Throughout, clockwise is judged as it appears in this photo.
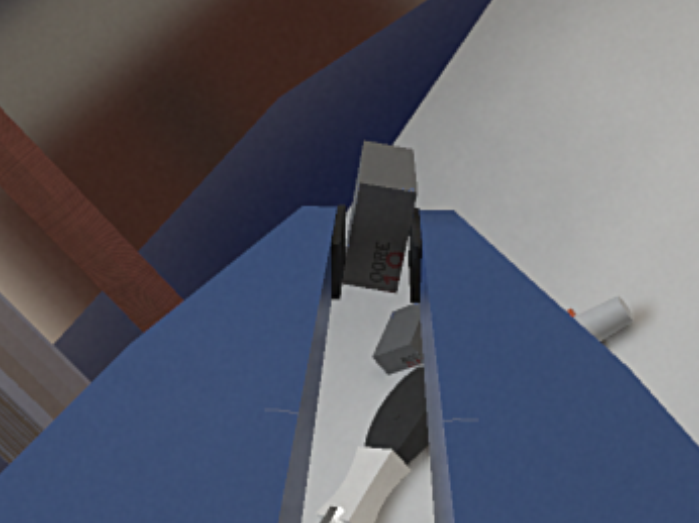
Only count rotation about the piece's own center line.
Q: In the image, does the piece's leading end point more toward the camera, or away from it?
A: away

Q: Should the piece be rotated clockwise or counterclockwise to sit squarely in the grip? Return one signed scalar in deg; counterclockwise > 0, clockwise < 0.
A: 9
